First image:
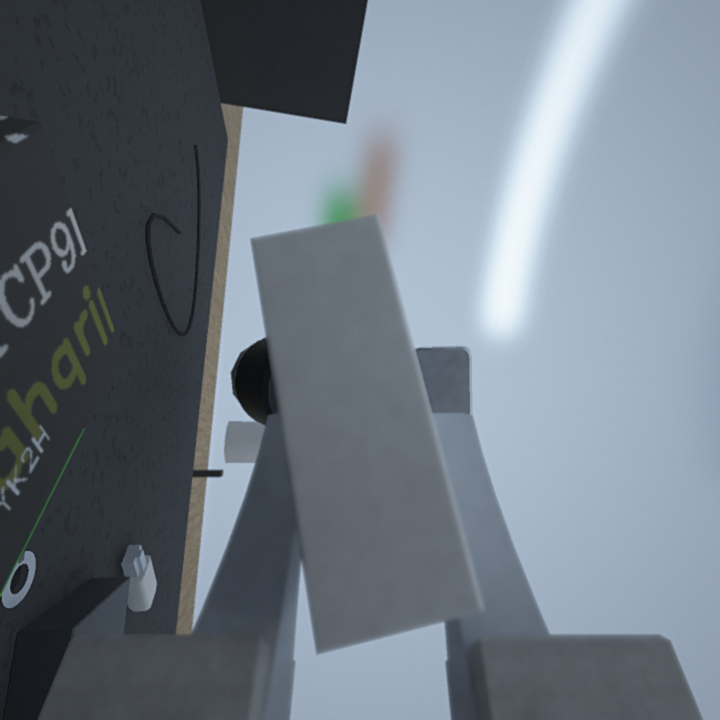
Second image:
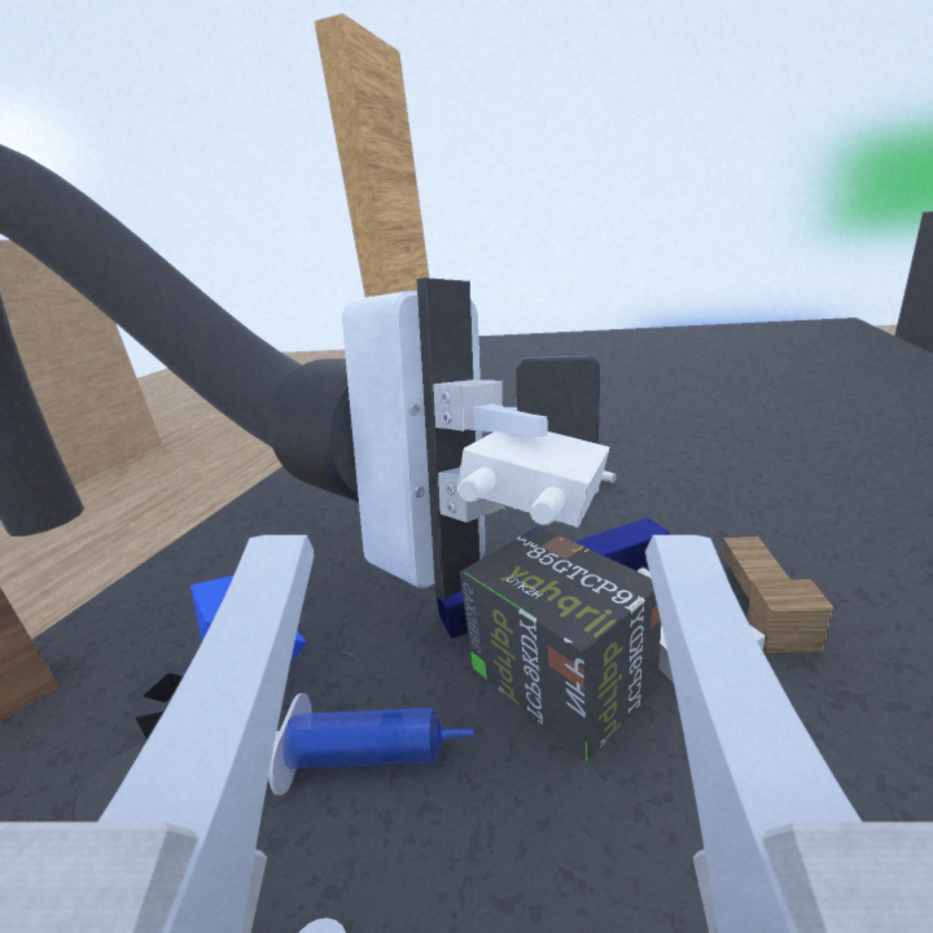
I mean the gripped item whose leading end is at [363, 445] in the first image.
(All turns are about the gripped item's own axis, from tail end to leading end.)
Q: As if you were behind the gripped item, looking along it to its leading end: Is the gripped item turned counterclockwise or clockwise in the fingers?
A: Counterclockwise
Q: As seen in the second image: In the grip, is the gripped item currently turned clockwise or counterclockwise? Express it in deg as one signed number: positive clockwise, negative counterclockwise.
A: 13
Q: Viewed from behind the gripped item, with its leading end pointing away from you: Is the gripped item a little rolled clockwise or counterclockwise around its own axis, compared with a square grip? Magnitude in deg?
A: Counterclockwise, 13 degrees
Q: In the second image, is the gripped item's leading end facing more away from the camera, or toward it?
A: Toward
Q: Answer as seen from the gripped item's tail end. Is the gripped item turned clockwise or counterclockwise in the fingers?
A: Counterclockwise
